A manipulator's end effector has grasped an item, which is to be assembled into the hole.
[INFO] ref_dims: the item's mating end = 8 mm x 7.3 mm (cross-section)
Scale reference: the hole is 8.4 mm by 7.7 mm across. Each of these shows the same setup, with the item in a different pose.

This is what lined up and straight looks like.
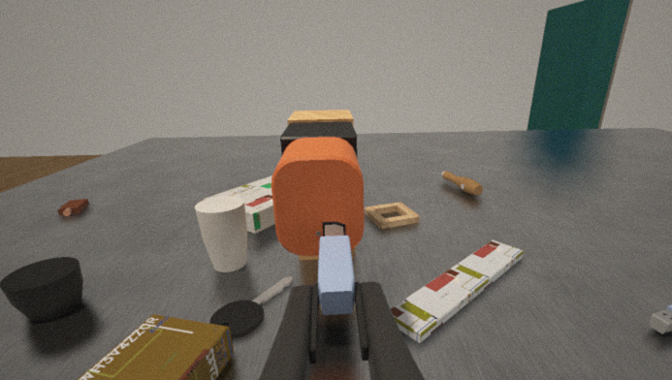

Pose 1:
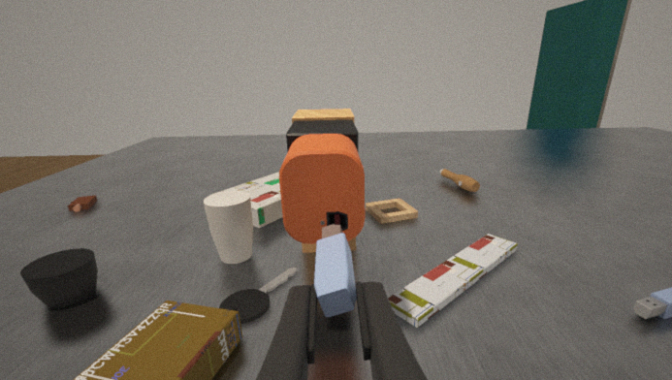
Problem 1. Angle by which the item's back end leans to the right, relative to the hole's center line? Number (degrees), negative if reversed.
0.0

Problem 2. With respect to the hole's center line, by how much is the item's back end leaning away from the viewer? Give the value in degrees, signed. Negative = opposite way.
0.0
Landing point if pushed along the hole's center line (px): (333,221)

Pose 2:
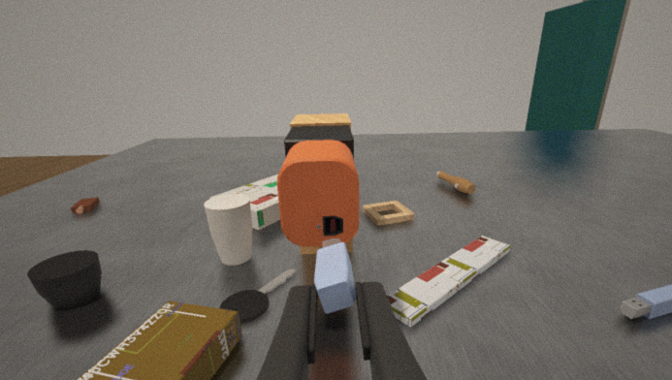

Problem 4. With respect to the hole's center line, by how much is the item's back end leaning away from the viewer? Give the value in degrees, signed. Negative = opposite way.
-10.2
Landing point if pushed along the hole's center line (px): (333,229)

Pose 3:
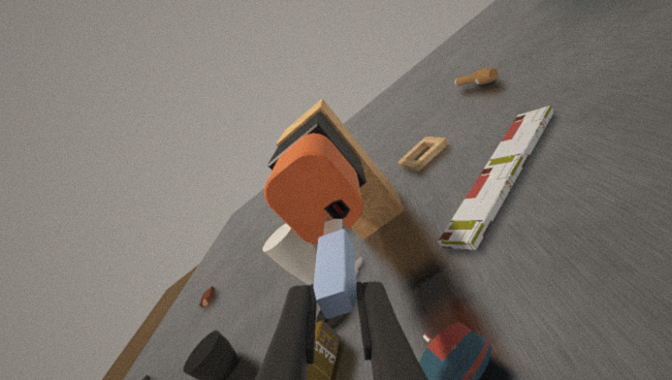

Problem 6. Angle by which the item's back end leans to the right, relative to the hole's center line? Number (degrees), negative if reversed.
-1.0

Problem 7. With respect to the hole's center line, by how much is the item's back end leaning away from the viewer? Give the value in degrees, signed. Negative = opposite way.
+2.5
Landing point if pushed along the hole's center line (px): (336,205)

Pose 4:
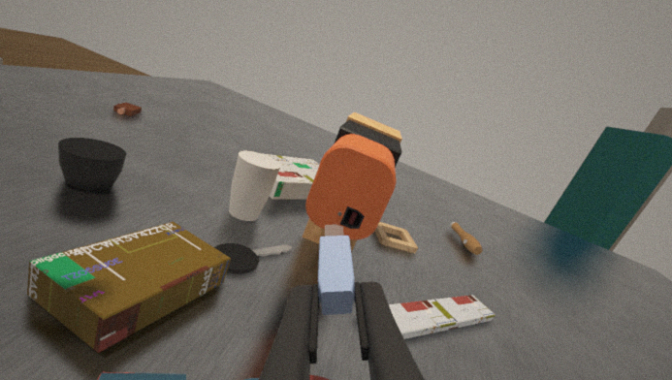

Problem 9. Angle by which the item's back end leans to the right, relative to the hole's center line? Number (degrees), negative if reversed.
+9.6

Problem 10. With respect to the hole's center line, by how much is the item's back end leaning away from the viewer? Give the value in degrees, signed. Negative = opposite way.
+0.4
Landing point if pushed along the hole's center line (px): (341,213)

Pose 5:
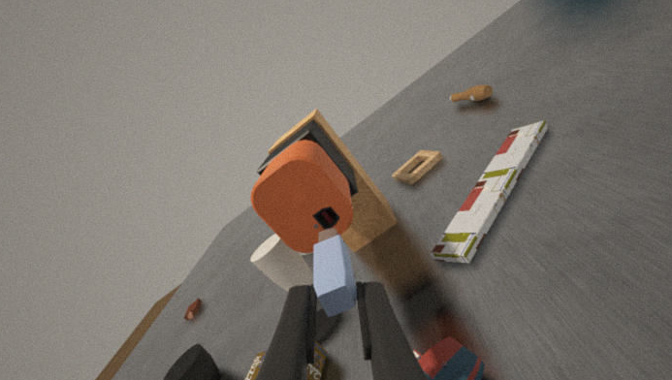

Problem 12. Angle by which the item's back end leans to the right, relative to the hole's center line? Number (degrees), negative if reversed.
+2.6

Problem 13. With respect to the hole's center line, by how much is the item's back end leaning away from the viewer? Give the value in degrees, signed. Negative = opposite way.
-2.2
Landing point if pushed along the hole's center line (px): (330,221)

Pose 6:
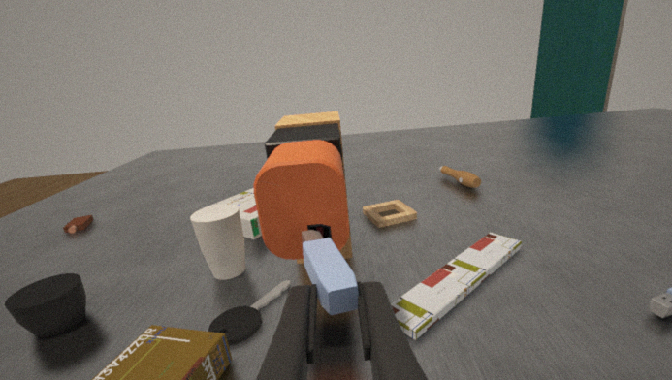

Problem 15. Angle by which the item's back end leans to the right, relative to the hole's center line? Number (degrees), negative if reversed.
+14.4

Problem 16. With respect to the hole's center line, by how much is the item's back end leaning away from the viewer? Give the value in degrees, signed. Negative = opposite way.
-4.2
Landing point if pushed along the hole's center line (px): (311,236)

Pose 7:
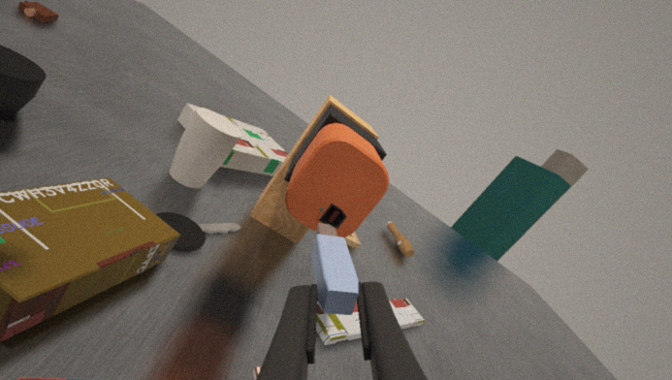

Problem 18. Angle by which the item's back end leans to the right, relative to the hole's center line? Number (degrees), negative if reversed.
+6.2

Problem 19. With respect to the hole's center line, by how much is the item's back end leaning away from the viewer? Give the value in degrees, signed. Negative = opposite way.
+0.5
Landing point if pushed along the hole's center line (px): (325,219)
